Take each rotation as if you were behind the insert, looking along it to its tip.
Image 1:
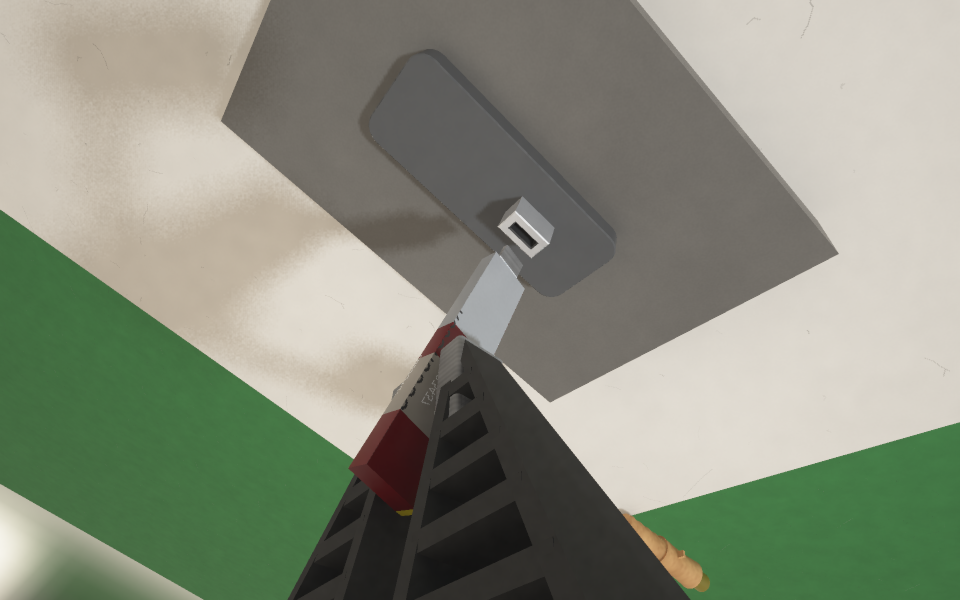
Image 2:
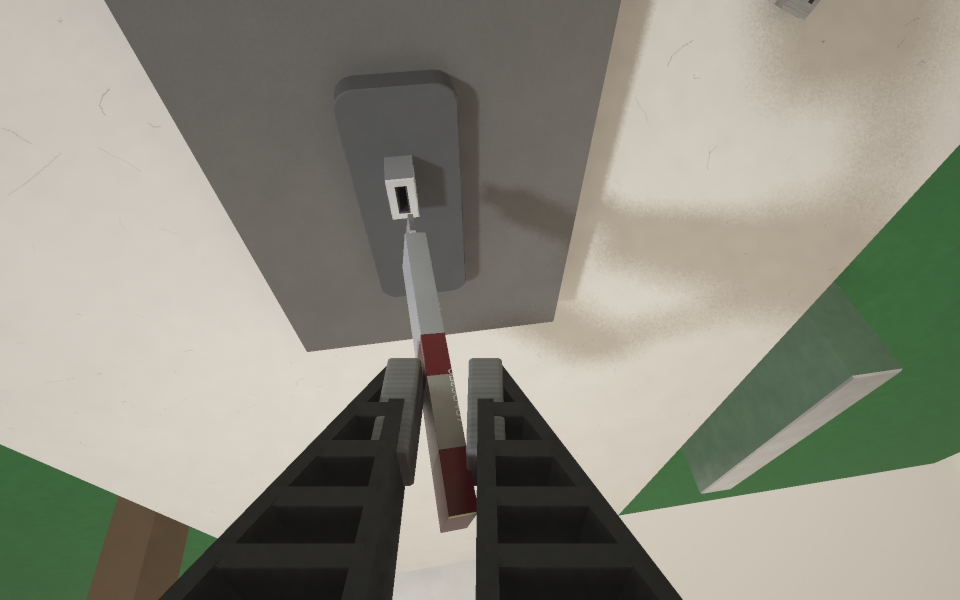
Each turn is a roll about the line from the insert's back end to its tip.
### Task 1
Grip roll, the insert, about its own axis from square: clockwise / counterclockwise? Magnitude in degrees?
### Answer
Clockwise, 10.5°
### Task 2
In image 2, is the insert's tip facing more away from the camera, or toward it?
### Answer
Away
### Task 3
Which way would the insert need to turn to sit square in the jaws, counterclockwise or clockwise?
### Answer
Counterclockwise
